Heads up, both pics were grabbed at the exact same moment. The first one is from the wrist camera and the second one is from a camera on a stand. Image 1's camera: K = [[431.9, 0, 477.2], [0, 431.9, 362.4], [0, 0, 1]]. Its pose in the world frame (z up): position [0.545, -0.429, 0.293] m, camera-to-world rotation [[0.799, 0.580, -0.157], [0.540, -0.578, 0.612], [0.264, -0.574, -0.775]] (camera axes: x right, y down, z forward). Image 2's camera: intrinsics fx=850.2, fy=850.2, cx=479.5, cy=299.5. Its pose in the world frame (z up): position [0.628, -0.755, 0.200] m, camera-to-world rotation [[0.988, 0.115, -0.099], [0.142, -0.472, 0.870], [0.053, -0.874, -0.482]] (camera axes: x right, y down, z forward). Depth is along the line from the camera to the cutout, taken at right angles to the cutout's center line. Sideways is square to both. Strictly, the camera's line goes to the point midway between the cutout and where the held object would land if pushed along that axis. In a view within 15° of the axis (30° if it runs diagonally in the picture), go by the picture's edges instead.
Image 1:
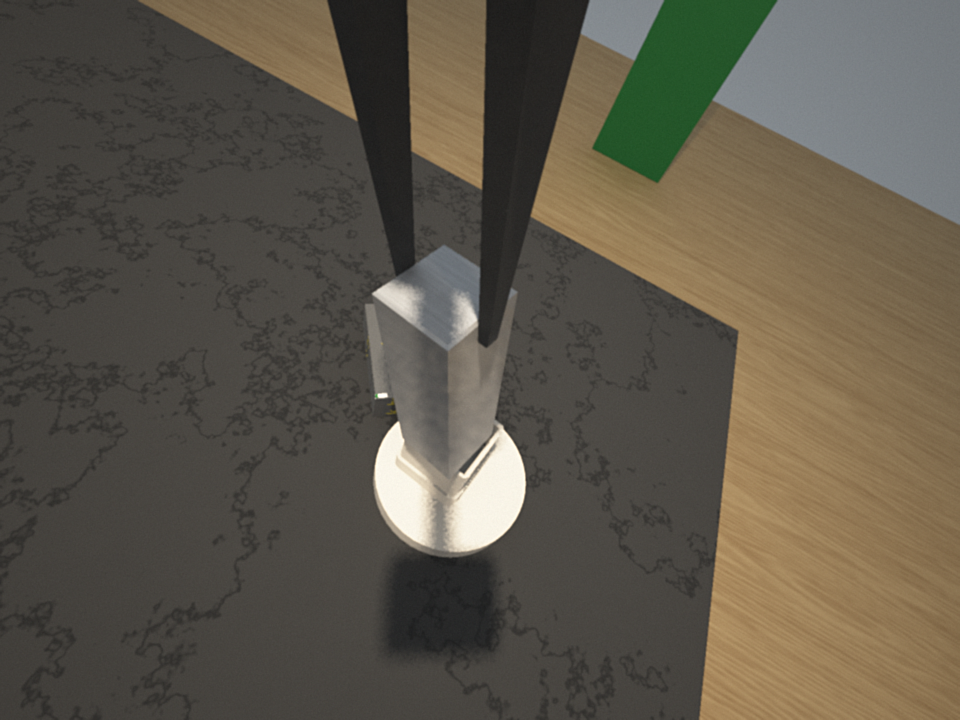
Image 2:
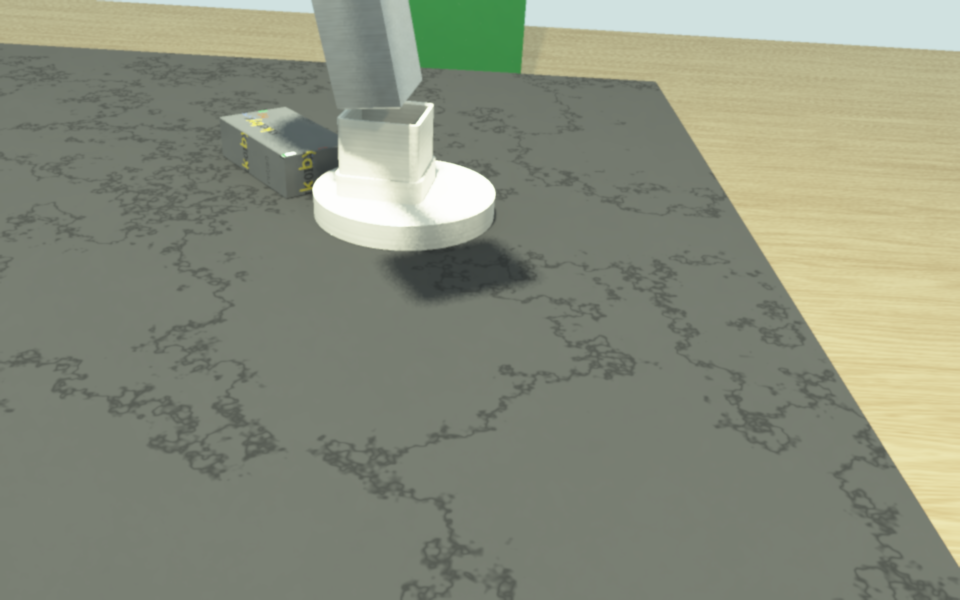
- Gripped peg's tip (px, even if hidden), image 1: (447, 437)
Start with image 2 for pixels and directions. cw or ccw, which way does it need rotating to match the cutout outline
ccw
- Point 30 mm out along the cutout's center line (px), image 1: (469, 405)
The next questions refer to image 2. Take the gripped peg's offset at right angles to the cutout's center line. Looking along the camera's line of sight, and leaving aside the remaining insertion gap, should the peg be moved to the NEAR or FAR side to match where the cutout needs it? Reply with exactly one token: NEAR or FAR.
FAR
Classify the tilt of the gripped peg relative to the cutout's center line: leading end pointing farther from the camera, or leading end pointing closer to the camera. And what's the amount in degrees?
Farther, 6°
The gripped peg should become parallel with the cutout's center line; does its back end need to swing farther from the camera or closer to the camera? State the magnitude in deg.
Farther, 6°
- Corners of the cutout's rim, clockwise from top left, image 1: (450, 390), (499, 427), (464, 474), (410, 432)
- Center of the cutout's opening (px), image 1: (456, 429)
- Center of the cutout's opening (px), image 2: (387, 110)
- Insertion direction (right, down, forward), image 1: [-0.26, 0.57, 0.78]
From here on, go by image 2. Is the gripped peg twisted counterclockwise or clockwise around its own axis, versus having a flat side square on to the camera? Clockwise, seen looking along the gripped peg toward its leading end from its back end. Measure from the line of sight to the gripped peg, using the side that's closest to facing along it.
Clockwise
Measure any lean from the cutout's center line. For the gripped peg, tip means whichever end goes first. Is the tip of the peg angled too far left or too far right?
Too far right
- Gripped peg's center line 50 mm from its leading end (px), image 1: (446, 392)
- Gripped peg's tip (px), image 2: (380, 95)
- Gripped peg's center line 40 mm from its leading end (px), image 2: (365, 22)
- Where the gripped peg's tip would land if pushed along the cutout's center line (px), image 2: (380, 118)
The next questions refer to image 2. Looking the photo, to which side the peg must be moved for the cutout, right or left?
Right
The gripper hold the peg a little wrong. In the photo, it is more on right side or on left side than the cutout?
Left side
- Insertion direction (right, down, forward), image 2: [-0.05, 0.87, 0.48]
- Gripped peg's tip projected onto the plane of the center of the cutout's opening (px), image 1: (443, 446)
